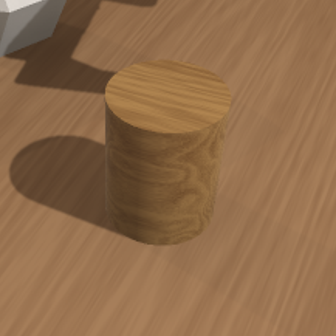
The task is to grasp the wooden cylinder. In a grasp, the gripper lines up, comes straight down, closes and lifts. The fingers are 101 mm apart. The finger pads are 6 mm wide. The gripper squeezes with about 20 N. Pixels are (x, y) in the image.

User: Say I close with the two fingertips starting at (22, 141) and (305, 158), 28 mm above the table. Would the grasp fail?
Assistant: No.
